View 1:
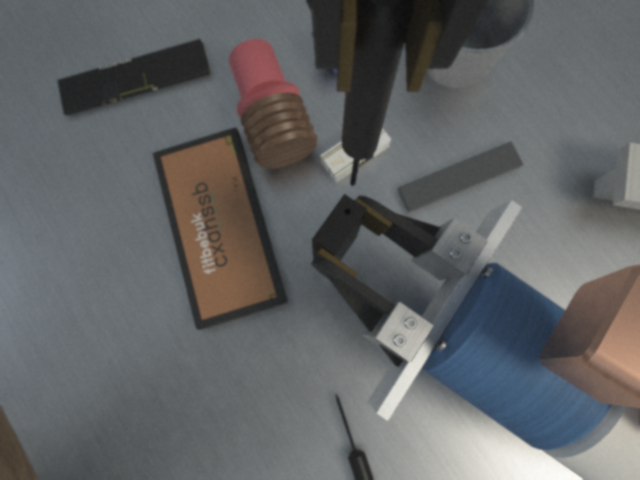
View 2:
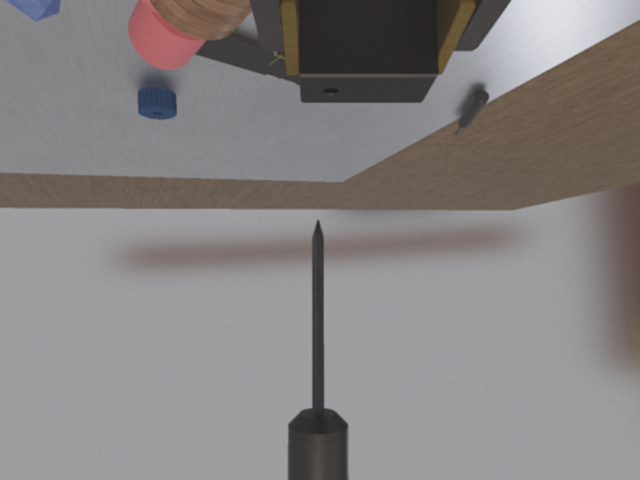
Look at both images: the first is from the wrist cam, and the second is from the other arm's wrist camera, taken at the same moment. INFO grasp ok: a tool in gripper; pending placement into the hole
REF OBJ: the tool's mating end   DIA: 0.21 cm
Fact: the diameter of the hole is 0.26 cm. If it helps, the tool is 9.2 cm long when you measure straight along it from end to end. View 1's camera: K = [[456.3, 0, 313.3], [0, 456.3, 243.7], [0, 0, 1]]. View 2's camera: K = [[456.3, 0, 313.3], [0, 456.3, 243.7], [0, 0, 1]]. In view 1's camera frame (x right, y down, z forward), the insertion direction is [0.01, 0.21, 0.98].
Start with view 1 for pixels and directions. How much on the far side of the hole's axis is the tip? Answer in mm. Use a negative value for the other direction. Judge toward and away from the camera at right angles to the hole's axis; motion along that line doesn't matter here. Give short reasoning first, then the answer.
View 1: tip at [352, 185], hole at [347, 211]
View 2: tip at [318, 219], hole at [330, 91]
Let g be the gap along the axis, d the offset away from view 1's camera, and s the offset to the right in view 1
s ≈ -0.2 mm
In view 1 it looks 9.1 mm out along the axis: 0.29 g + 0.96 d = 9.1
In view 2 it looks 21.5 mm out along the axis: 0.91 g + 0.14 d - 0.39 s = 21.5
Solving: g = 23.2 mm, d = 2.5 mm
Answer: 2.5

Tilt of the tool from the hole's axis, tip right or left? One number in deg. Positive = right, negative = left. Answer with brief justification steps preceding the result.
Tip at [352, 185]
50 mm back along its center line: [363, 116]
If it were straight, that would be at [366, 118]
The difference has a component of 2.9 px left
At about 3.99 px/mm, that's 2.9 / 3.99 = 0.7 mm
Its back end leans asin(0.7 / 50) = 1° that way, so its tip points right
Answer: 1

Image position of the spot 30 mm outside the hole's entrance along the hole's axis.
[352, 186]

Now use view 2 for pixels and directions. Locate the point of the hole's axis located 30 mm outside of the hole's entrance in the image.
[331, 258]

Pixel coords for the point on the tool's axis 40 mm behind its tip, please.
[318, 453]

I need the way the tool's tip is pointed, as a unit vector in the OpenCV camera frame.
[0.00, -1.00, 0.08]

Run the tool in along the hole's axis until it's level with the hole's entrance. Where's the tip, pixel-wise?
[318, 94]

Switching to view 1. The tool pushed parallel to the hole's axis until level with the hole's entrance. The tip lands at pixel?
[348, 205]
